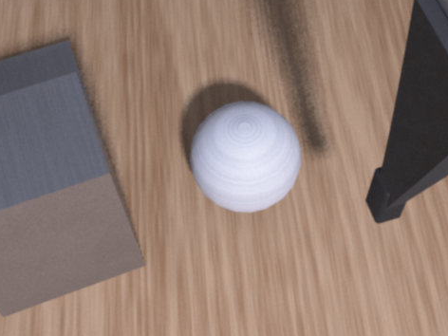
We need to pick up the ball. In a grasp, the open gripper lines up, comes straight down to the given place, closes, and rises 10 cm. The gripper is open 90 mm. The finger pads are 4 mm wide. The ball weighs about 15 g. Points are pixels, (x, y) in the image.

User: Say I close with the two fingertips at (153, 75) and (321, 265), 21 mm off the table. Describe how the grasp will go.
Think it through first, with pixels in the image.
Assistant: Way in: clear.
The fingers overlap it by 15 mm from their tips.
Width at the pads: 34 mm
Once gripped, the pads press on it about 15° from head-on.
Weight: about 15 g
Center of mass: (245, 157), 6 mm horizontally from the middle of where it's gripped
The pads can hold that.
Answer: It's held firmly, and lifts cleanly.
